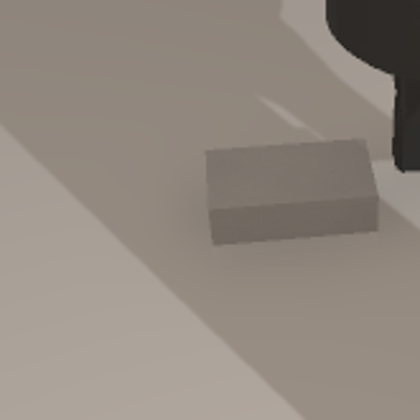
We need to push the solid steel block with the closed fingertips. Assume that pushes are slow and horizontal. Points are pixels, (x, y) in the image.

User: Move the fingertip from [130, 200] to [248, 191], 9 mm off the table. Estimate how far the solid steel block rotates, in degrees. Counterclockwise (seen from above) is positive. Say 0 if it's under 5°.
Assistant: 0
